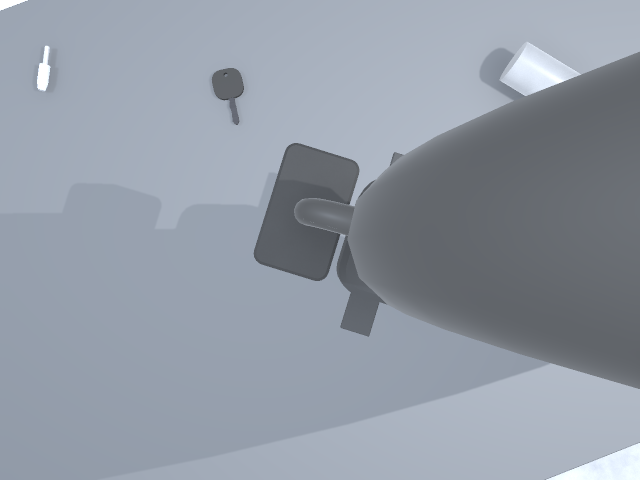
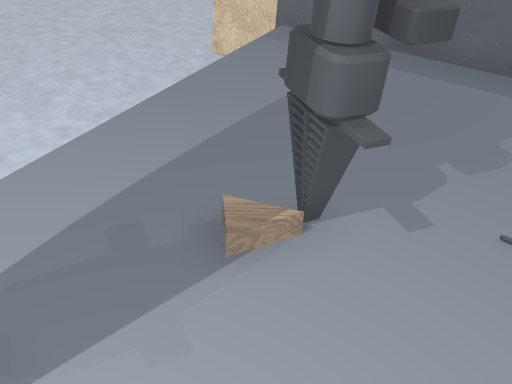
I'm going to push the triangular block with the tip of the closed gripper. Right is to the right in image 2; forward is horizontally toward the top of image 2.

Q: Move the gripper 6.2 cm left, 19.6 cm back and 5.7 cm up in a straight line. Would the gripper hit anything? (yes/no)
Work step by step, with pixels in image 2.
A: Path of the gripper's tip: [308, 217] to [225, 380]
Height above the table: 0.4 cm to 6.1 cm
After 0.7 cm, a finger hits the triangular block at [304, 212].
Answer: yes
